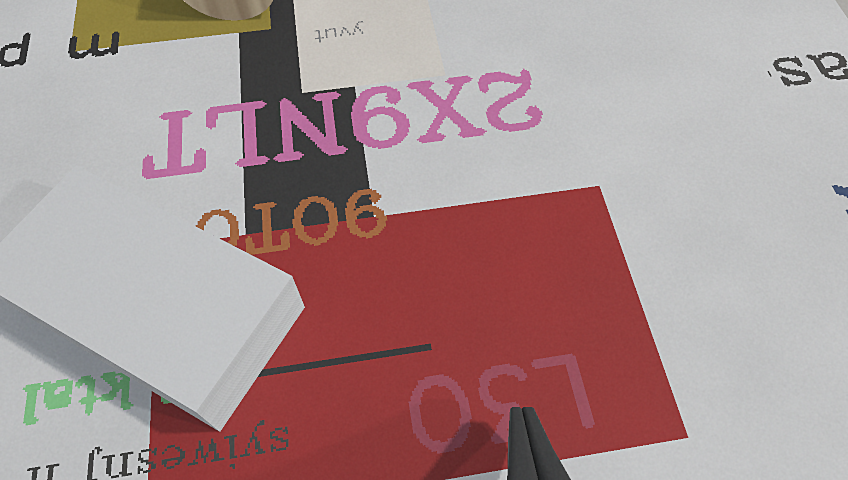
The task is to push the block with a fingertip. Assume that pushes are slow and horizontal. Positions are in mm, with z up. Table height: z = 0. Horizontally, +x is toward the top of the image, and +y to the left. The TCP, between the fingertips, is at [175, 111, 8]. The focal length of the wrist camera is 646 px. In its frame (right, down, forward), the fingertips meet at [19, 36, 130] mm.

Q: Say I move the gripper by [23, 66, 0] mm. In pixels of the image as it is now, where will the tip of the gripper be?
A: [207, 314]

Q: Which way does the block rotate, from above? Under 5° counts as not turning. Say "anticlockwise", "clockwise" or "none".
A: none
